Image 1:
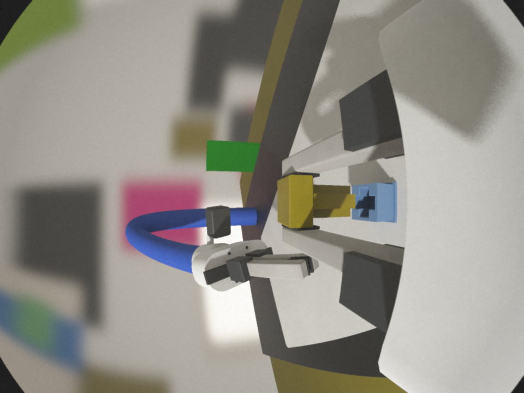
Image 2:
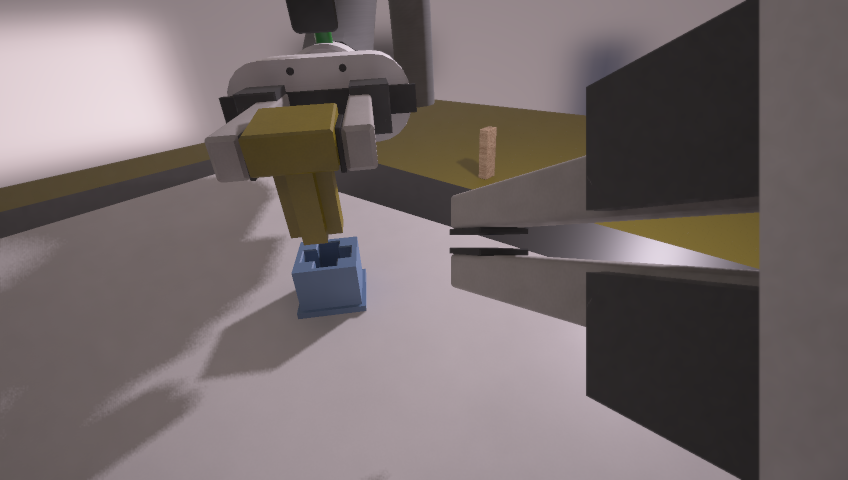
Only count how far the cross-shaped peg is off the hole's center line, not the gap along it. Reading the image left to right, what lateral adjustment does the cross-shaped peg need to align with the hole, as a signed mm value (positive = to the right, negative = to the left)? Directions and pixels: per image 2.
+1.8 mm
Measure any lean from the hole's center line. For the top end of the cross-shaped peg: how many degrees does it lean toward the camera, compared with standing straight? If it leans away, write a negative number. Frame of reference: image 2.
+7.1°
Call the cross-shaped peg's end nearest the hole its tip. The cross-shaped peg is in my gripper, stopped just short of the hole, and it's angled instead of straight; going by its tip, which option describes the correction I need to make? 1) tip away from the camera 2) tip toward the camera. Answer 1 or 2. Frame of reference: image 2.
2
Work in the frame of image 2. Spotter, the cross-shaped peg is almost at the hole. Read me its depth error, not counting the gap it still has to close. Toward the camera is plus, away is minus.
+3.8 mm
